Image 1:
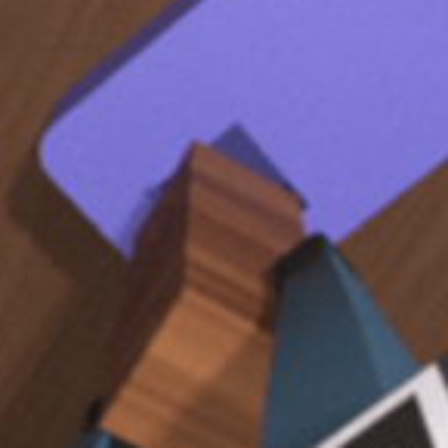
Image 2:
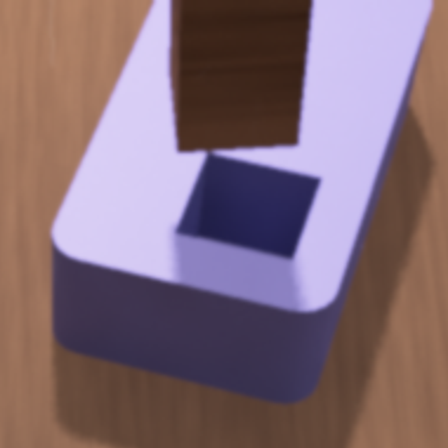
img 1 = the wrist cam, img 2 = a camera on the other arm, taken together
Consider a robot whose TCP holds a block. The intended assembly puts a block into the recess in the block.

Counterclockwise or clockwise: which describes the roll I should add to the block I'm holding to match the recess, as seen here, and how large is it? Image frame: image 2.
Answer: Clockwise, 20°.

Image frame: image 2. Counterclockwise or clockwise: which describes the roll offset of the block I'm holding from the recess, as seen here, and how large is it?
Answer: Counterclockwise, 20°.

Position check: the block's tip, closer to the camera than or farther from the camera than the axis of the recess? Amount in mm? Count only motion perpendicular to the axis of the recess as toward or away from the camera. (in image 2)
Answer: Farther, 0.6 mm

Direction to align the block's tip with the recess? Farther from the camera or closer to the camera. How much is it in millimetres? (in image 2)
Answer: Closer, 0.6 mm

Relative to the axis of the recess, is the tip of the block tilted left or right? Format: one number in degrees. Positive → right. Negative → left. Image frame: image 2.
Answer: 3

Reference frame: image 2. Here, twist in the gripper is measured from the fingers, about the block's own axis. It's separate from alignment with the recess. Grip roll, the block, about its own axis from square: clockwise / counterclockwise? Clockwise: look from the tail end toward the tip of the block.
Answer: Counterclockwise

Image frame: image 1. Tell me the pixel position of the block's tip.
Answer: [215, 216]

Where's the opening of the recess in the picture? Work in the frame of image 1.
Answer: [229, 200]

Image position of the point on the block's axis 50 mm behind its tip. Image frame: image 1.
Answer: [216, 354]

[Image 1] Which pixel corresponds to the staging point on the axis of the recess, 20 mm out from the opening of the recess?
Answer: [236, 243]

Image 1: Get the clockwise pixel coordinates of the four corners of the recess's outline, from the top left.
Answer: [147, 193], [237, 121], [310, 206], [221, 275]

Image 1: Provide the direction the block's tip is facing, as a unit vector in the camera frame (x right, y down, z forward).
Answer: [-0.03, -0.33, 0.94]

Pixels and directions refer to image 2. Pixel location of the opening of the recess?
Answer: [249, 205]

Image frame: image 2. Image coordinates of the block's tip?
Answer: [232, 110]

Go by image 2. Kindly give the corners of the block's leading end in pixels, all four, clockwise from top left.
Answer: [168, 73], [286, 66], [298, 147], [176, 155]

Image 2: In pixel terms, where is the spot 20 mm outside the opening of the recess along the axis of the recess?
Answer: [263, 100]

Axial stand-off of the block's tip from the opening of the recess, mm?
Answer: 17.3 mm

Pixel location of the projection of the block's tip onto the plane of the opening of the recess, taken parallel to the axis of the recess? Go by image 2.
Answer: [221, 199]

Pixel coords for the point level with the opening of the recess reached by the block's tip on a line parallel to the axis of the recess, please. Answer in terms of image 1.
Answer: [211, 180]

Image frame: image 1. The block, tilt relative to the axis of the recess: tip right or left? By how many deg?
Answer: Right, 2°

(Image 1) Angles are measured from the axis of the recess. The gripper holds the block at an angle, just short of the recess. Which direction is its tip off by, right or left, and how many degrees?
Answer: Right, 2 degrees

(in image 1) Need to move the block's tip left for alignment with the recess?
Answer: No

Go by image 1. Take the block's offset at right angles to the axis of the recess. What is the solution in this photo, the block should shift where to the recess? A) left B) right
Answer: B

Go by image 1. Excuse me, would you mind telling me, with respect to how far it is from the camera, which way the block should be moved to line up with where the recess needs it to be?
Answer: Farther from the camera

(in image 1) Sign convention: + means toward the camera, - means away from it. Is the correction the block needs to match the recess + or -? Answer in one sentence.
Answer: The correction is -.
